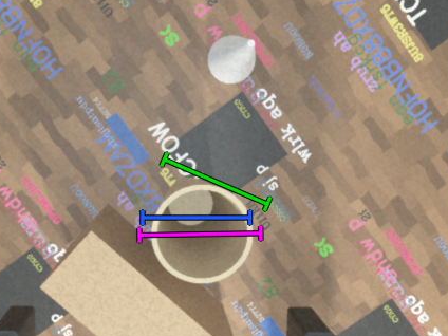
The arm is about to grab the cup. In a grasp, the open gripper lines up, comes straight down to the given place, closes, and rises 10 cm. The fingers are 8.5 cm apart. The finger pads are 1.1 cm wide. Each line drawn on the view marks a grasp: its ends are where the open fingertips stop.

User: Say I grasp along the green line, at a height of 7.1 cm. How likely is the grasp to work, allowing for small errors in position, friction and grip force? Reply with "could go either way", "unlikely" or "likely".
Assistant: unlikely
